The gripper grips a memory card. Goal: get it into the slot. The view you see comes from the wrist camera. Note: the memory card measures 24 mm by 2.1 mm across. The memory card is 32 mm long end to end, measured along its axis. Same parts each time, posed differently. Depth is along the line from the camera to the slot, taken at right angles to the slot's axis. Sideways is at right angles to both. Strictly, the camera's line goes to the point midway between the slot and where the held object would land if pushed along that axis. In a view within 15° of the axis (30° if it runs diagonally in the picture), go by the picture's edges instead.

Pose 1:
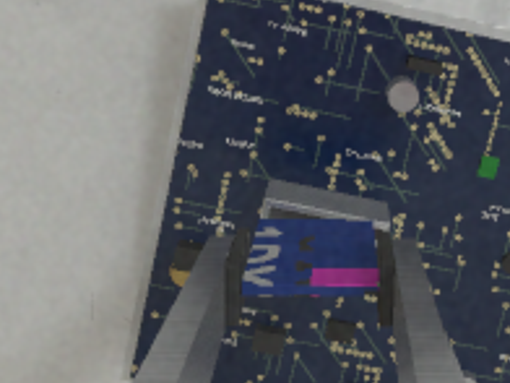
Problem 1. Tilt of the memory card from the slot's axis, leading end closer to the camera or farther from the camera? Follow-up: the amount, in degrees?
0.0°

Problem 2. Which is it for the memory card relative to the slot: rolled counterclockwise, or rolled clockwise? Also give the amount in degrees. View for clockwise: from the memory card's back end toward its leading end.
counterclockwise, 11.3°

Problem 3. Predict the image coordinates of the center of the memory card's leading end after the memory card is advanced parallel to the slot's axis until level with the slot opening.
[317, 218]

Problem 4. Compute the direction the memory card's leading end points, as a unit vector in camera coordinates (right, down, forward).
[-0.06, -0.16, 0.98]

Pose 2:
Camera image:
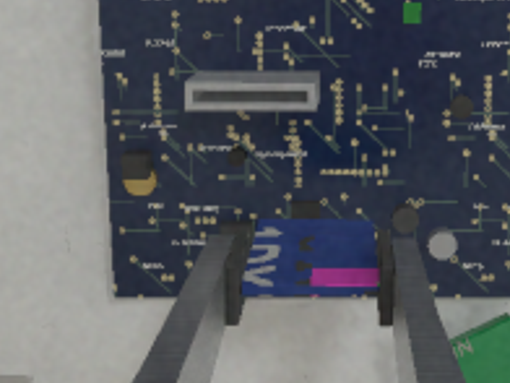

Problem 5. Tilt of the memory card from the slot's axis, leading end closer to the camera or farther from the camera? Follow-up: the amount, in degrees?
farther, 1.1°

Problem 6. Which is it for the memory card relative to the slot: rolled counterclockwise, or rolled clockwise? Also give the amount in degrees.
clockwise, 1.8°

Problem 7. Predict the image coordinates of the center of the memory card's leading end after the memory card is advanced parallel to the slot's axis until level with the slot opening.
[318, 214]

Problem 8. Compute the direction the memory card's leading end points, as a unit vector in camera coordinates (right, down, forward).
[-0.06, -0.16, 0.98]

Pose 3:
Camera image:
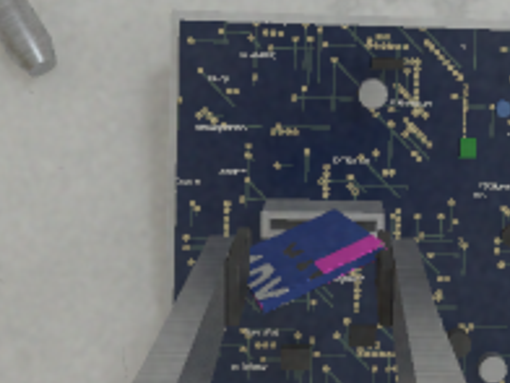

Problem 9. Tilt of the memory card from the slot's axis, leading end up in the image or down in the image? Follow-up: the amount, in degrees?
down, 0.5°

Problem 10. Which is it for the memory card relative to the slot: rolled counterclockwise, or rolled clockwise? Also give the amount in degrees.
counterclockwise, 21.6°

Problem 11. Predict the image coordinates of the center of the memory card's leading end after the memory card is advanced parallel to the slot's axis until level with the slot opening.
[289, 221]

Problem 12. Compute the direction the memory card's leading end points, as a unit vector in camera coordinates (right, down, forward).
[-0.35, -0.02, 0.94]

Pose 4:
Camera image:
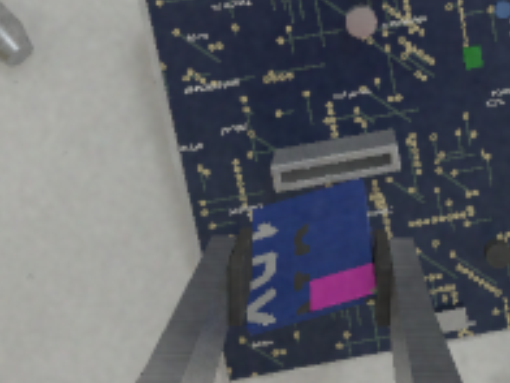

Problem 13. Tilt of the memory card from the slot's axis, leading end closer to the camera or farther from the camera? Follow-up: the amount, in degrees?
closer, 20.7°

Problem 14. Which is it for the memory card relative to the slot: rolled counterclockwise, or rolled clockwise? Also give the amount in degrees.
counterclockwise, 8.1°

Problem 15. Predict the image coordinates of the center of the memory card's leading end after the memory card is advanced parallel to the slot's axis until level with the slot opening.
[310, 185]

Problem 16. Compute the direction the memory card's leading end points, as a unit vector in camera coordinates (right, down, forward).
[-0.11, -0.50, 0.86]

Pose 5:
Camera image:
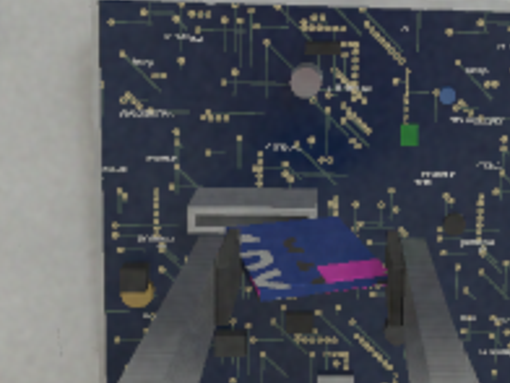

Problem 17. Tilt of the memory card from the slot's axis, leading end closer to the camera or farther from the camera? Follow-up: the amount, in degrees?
farther, 5.1°

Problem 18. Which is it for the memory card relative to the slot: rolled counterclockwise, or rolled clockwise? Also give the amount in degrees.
0.0°

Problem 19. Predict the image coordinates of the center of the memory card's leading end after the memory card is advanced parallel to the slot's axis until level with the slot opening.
[284, 214]

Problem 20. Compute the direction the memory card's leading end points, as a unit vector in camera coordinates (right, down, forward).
[-0.37, -0.15, 0.92]
